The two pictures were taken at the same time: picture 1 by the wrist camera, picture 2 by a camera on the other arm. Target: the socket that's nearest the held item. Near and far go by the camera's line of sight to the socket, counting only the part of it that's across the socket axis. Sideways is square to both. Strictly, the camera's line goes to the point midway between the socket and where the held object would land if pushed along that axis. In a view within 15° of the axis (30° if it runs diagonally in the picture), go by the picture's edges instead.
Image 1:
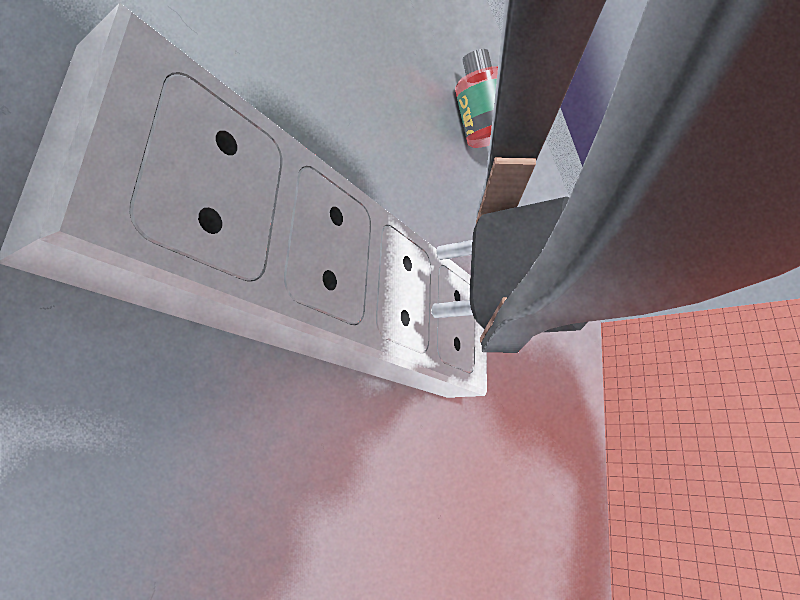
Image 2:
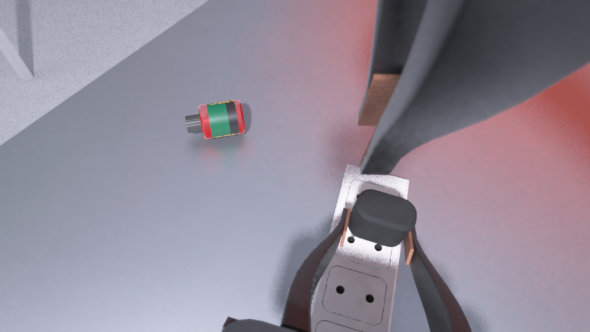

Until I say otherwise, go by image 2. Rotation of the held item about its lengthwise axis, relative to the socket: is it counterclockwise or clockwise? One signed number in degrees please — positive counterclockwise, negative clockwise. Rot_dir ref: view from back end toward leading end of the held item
0

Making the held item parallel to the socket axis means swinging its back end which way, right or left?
Left

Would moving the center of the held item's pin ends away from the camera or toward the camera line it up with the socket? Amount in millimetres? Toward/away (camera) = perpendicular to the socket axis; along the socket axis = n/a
Away, 2.1 mm

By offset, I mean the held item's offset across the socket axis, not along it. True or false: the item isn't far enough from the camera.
True

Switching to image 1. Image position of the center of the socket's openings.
(406, 290)

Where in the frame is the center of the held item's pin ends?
(436, 281)

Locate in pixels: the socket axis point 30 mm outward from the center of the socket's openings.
(492, 273)

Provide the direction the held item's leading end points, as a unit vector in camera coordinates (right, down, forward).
[-0.82, 0.10, 0.56]

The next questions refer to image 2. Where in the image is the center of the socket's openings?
(364, 243)

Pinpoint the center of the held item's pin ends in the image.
(367, 238)

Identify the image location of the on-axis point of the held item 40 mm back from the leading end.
(386, 210)

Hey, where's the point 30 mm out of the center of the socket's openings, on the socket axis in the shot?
(373, 223)

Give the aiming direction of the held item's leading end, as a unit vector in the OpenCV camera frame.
[-0.11, 0.57, 0.81]

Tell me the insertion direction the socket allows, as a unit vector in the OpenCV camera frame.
[-0.05, 0.59, 0.81]

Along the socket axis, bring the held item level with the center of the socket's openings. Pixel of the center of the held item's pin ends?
(364, 246)

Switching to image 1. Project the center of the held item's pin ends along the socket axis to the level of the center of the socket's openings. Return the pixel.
(402, 288)

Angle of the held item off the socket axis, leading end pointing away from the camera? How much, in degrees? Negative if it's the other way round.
2

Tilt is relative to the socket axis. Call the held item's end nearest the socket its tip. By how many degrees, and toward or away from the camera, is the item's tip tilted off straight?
2 degrees, away from the camera.

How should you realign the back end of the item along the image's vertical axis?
Tilt it up

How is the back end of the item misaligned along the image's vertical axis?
Tilted down
